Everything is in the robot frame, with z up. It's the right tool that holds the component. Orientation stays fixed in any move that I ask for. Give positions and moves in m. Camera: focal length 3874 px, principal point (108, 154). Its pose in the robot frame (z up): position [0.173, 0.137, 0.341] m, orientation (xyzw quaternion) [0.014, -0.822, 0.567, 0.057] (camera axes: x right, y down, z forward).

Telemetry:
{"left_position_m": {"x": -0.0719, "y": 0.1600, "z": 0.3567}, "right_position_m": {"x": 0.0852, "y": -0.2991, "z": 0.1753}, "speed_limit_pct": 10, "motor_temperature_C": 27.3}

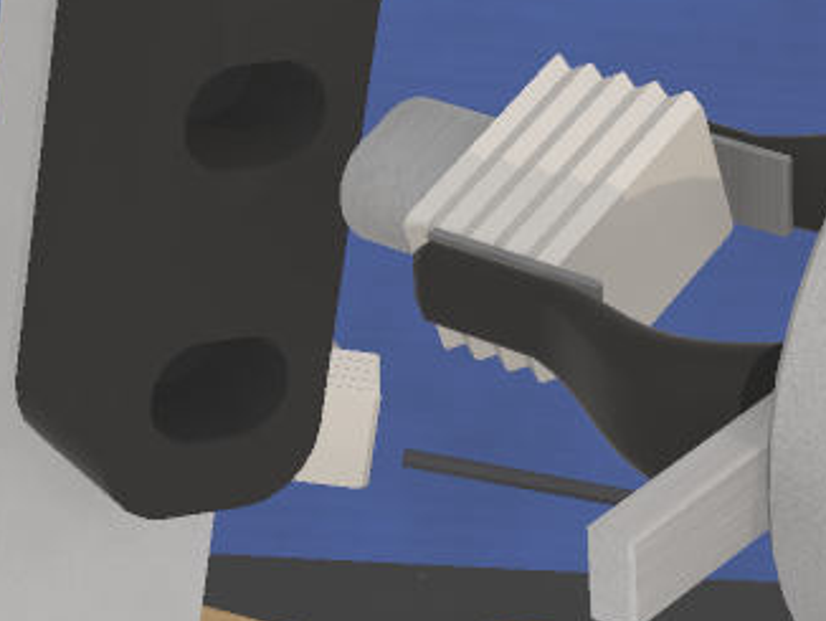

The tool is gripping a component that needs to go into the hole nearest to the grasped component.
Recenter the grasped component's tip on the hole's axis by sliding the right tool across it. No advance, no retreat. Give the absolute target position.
{"x": 0.0946, "y": -0.2943, "z": 0.1770}

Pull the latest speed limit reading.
10%

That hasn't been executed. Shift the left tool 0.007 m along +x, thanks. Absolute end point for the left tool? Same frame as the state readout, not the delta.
{"x": -0.0649, "y": 0.1600, "z": 0.3567}
